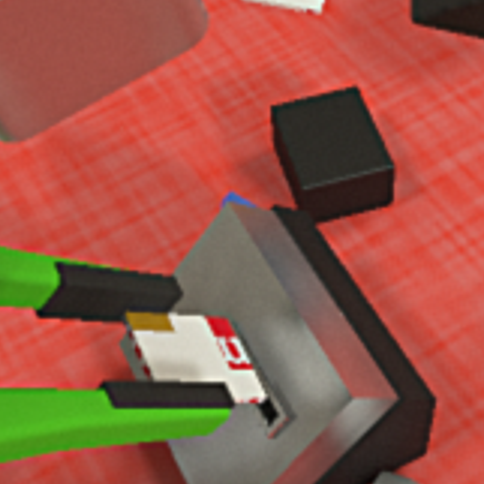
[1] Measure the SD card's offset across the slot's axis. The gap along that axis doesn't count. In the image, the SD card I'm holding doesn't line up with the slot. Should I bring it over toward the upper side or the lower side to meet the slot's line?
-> lower

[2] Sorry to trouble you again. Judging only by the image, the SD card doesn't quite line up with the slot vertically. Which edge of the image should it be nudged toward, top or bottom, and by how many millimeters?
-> Bottom, 5 mm

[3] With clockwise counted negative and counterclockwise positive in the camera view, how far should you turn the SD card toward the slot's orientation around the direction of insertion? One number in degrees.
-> +3.8°

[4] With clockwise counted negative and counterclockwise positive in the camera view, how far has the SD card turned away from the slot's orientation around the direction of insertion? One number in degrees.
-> -3.8°

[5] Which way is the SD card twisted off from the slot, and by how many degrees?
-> Clockwise, 3.8°
